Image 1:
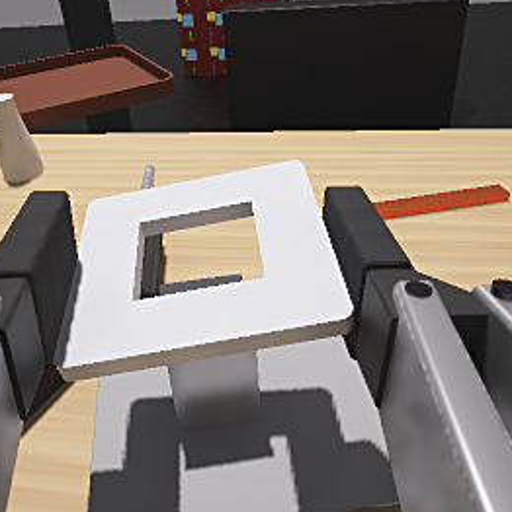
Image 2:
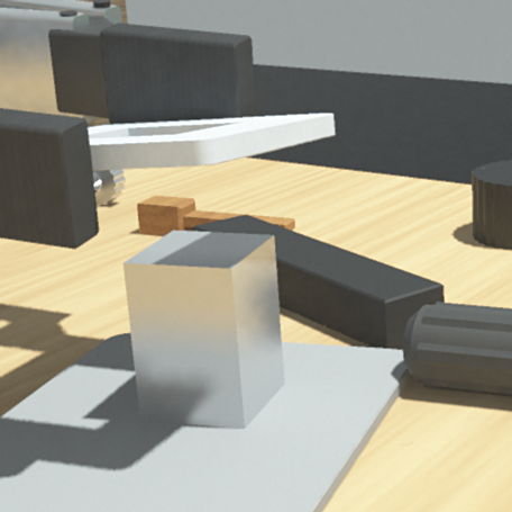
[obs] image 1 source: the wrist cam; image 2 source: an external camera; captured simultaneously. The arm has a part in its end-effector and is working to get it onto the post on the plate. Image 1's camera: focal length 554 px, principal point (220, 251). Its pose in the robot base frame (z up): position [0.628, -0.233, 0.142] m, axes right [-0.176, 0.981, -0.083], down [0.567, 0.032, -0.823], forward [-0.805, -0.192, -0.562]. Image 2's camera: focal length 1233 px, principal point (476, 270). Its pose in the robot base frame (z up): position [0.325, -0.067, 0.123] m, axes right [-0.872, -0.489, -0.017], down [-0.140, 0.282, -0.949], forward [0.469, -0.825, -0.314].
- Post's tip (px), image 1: (204, 304)
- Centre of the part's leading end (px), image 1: (200, 262)
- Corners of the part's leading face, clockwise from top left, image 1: (94, 214), (303, 173), (357, 333), (60, 385)
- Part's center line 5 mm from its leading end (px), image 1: (196, 247)
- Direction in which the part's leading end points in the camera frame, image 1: [0.19, 0.76, 0.63]
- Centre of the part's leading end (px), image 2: (152, 154)
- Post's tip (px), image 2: (201, 248)
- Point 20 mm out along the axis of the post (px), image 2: (193, 161)
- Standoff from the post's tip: 21.4 mm
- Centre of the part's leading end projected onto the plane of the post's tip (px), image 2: (162, 247)
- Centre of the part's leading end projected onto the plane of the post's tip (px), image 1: (208, 326)

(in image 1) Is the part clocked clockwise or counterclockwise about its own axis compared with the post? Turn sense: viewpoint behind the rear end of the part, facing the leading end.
Clockwise

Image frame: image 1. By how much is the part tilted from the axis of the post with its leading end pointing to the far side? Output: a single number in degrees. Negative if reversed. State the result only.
5

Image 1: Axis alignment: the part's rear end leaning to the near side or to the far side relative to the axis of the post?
Near side

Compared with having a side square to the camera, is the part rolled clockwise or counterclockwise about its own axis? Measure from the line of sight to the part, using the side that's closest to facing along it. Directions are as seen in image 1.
Clockwise

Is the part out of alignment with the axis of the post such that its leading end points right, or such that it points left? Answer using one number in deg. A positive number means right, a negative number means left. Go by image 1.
7

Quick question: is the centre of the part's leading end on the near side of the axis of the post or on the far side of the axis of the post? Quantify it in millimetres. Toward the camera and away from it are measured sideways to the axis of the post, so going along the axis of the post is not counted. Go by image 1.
9.3 mm to the near side

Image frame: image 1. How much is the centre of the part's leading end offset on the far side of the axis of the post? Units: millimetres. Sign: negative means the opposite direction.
-9.3

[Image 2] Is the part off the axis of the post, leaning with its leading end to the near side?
Yes

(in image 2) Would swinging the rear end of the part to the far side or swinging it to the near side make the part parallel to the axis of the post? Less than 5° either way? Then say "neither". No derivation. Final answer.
Near side
